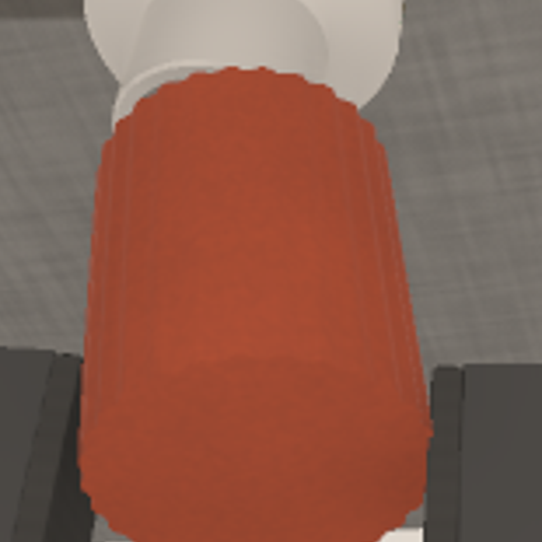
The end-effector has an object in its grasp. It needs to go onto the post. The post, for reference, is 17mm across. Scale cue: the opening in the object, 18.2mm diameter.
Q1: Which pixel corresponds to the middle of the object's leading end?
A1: (243, 185)

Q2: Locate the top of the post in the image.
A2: (211, 140)

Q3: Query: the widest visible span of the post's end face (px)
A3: 205

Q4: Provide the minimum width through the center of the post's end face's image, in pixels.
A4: 144

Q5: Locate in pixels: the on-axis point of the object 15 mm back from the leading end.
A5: (249, 322)

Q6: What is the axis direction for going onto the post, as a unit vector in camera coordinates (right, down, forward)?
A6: [0.00, -0.63, 0.78]

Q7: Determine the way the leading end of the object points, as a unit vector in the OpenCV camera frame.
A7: [-0.18, -0.56, 0.81]

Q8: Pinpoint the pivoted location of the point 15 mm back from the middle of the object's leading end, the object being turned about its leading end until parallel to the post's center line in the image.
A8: (214, 334)

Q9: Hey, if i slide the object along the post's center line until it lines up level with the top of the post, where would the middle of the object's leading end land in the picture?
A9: (251, 143)

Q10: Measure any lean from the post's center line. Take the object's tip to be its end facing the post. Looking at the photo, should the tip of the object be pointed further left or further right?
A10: It should be pointed further right.

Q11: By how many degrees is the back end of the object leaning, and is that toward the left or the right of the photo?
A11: 8.7°, toward the right.

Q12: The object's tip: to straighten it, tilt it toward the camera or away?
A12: Toward, by 7.3°.

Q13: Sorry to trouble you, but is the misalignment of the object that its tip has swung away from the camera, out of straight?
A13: Yes
